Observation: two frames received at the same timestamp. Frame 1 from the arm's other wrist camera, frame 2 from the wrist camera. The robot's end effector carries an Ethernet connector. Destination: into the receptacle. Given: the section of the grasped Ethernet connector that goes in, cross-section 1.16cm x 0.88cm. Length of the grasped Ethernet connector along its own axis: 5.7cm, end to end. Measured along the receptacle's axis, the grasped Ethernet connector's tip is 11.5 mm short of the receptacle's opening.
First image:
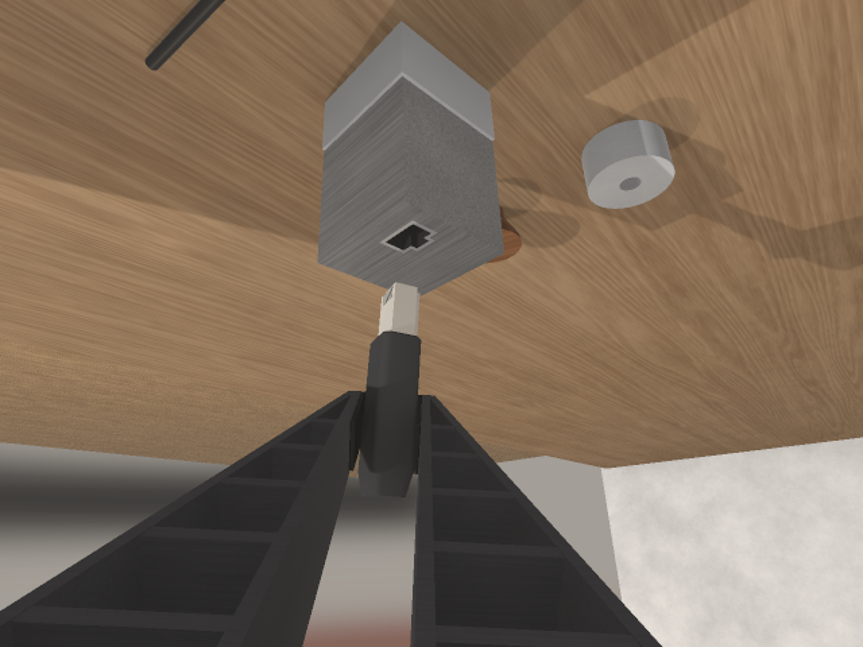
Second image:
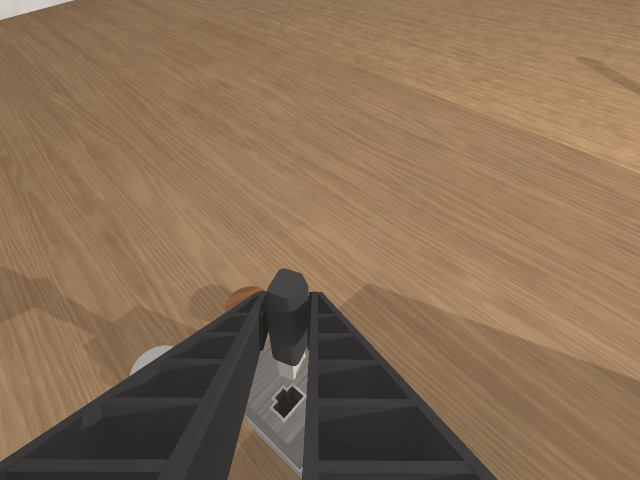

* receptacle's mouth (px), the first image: (408, 237)
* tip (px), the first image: (399, 291)
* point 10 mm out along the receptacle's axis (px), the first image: (408, 268)
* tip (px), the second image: (292, 365)
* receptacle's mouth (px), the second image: (288, 401)
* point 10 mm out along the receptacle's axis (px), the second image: (285, 392)
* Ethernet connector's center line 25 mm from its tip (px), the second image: (290, 334)
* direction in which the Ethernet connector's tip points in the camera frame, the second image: [-0.01, 0.70, 0.71]
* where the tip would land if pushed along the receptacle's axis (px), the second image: (295, 377)
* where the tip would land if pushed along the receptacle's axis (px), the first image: (398, 257)
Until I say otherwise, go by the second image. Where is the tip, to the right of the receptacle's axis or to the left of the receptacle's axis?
right
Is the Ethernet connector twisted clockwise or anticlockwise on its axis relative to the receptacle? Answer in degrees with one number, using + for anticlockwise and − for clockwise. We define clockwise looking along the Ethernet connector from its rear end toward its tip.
19
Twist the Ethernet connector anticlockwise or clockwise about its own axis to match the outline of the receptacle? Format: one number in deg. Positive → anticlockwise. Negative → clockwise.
-19
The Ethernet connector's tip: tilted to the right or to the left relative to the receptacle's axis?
left
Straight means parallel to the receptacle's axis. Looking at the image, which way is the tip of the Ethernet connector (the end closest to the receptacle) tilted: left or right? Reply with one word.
left
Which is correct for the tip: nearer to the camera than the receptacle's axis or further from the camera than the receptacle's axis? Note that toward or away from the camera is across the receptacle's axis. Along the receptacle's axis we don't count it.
further
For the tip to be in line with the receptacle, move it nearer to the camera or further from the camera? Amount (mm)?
9 mm nearer
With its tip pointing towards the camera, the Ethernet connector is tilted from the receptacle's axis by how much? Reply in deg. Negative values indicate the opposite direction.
0
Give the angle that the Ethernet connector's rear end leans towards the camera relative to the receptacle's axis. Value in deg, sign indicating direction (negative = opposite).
0
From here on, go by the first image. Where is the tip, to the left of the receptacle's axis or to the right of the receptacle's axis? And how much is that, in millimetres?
3 mm left
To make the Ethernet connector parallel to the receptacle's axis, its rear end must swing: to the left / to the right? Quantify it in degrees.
5 degrees right
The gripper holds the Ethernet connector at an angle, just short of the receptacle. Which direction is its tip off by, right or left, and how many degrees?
Right, 5 degrees
